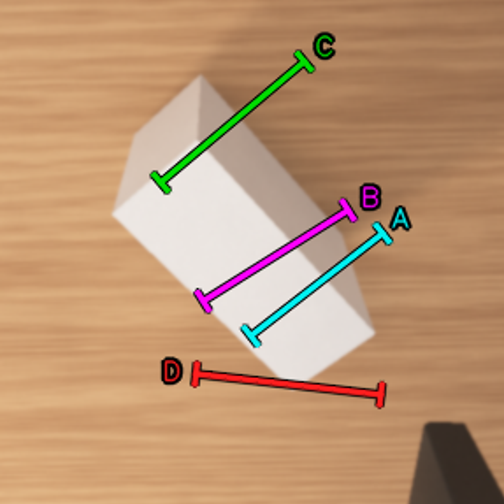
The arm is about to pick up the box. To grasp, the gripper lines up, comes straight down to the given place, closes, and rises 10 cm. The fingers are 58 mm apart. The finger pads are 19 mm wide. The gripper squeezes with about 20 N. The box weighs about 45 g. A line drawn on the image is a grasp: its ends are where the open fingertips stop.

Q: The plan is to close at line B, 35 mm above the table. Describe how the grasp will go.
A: It's held firmly, and lifts cleanly.
